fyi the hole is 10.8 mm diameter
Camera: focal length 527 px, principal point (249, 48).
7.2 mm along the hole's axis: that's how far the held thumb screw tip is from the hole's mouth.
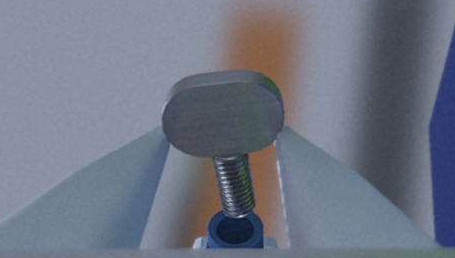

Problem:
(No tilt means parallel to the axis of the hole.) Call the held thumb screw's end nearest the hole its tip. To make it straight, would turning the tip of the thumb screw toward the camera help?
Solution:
No

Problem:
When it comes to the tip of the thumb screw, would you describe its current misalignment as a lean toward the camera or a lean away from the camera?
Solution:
Toward

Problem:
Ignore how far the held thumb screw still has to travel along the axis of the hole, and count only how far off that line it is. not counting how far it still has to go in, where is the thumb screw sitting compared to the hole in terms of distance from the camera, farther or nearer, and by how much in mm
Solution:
farther, 0.9 mm

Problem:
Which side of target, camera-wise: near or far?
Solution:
Far.

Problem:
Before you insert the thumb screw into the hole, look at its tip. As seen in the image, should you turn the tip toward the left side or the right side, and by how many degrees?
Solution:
The left side, 7.5 degrees

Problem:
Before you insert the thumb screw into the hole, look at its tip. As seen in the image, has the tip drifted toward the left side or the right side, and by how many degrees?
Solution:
The right side, 7.5 degrees

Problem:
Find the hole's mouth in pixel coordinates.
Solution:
(235, 227)

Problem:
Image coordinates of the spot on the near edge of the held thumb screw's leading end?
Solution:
(239, 218)

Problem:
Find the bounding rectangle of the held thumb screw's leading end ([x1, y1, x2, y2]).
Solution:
[222, 194, 255, 218]

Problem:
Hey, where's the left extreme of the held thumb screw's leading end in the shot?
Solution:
(222, 208)

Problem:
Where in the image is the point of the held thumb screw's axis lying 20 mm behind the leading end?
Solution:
(229, 149)

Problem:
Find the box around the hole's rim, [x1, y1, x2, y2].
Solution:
[216, 213, 253, 241]

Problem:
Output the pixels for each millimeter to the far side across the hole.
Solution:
2.7

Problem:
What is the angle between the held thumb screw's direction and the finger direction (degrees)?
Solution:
74.2

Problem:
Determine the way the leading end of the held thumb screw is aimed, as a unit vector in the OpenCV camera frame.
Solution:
[0.12, 0.89, 0.44]

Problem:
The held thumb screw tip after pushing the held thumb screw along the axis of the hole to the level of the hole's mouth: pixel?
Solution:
(239, 224)
